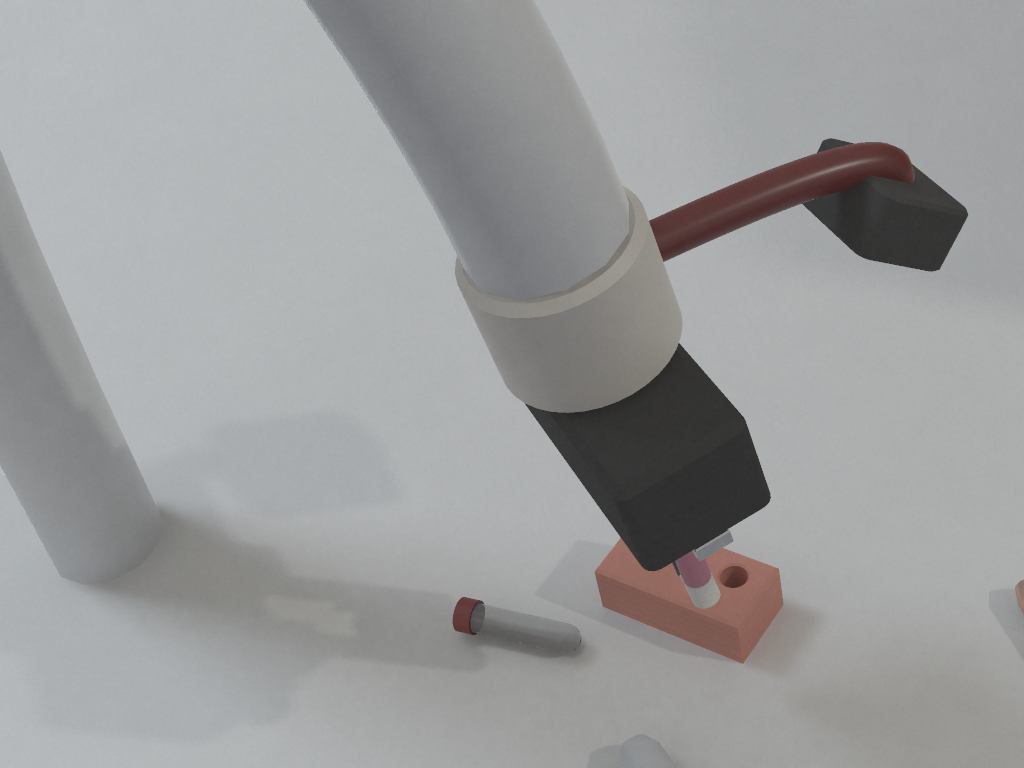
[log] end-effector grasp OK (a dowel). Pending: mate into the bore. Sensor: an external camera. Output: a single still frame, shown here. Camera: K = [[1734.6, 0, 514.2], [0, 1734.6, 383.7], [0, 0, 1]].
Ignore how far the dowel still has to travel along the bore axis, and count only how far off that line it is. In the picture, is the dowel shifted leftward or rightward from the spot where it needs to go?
It's shifted leftward.
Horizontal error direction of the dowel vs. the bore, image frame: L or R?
L
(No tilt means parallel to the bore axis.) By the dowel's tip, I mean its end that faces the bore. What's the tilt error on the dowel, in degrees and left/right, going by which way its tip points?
10.2° right
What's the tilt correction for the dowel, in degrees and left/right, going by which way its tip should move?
10.2° left
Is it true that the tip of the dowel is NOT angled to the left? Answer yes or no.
yes
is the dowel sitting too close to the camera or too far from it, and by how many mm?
too close to the camera, 26.7 mm
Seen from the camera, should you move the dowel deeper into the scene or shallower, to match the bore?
Deeper
